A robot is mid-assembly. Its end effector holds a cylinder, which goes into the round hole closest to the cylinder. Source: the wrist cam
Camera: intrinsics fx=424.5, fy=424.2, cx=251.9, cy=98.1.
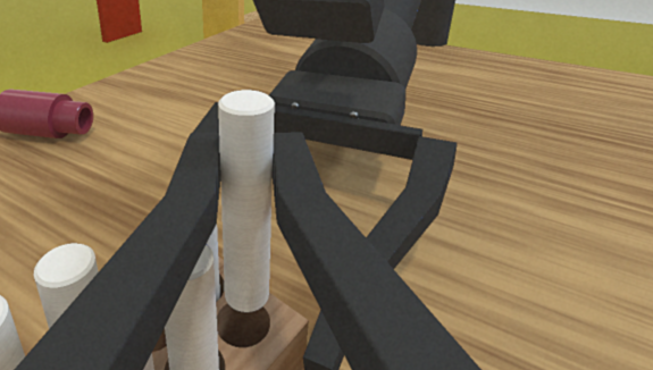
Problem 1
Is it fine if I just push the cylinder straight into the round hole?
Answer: Yes. It's lined up and straight, so slide it straight in.
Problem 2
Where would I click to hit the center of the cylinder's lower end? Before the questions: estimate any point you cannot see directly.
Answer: (246, 294)
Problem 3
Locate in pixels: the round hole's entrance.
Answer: (242, 321)
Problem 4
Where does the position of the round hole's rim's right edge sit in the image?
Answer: (270, 321)
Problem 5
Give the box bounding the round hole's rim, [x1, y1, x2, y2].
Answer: [215, 298, 270, 347]
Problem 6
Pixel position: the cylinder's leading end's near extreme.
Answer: (247, 311)
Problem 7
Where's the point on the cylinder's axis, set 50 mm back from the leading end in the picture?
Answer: (246, 168)
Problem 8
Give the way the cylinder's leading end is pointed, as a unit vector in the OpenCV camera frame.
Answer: [0.00, 0.91, 0.41]
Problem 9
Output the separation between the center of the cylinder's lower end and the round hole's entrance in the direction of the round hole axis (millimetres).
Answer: 12 mm
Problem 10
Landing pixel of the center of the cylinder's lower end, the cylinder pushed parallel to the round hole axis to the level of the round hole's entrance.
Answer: (246, 319)
